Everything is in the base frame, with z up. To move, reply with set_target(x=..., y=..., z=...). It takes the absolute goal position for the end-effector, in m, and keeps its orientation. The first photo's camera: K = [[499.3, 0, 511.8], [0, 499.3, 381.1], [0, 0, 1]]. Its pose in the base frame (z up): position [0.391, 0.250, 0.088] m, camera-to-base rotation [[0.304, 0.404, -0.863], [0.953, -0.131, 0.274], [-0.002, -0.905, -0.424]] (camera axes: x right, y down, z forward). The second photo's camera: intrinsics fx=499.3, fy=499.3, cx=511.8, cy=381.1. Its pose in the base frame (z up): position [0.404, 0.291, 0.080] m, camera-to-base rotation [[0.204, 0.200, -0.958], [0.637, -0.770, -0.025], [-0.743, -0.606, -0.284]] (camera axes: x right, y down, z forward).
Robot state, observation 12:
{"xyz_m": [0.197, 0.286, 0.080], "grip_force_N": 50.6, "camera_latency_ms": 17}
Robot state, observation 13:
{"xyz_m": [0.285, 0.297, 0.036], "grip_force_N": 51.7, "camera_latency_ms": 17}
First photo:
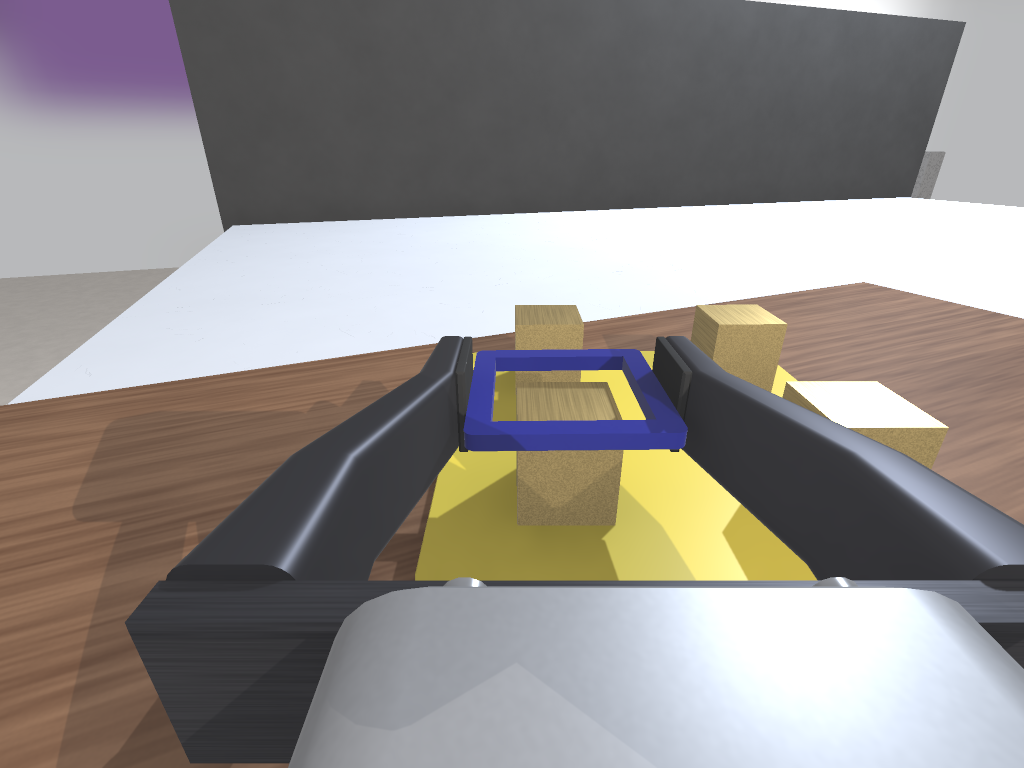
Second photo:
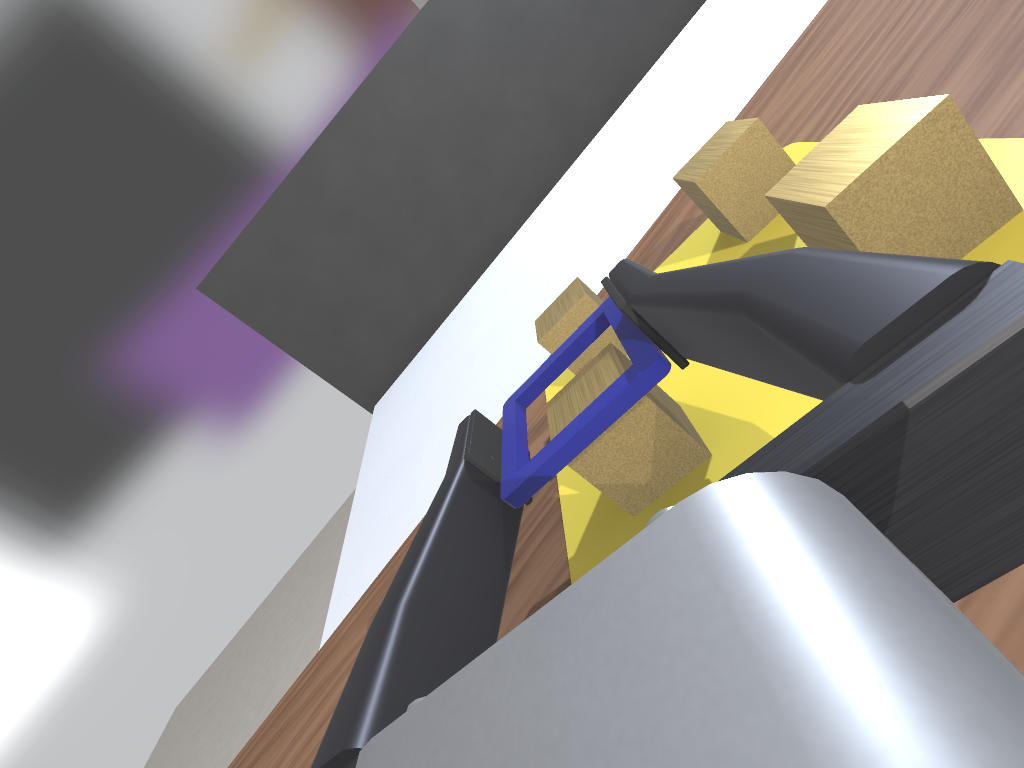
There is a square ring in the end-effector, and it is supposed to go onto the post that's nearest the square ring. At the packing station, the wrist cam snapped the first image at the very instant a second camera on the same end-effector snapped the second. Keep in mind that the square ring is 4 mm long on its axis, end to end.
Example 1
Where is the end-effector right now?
[0.285, 0.297, 0.036]

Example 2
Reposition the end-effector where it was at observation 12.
set_target(x=0.197, y=0.286, z=0.080)
